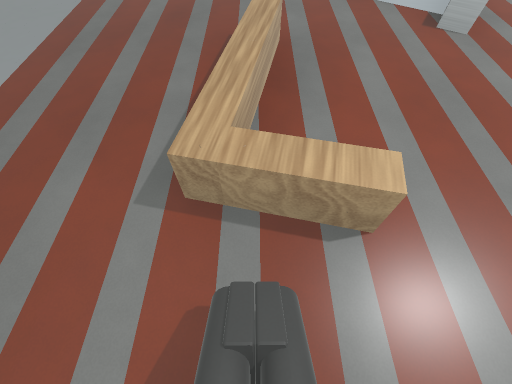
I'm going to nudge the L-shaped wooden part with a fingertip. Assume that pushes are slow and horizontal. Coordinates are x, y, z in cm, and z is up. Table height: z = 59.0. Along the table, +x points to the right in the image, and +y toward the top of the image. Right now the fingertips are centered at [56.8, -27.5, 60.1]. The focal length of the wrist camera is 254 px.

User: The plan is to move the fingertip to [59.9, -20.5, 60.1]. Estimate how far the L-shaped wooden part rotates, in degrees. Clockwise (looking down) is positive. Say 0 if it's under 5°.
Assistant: -15
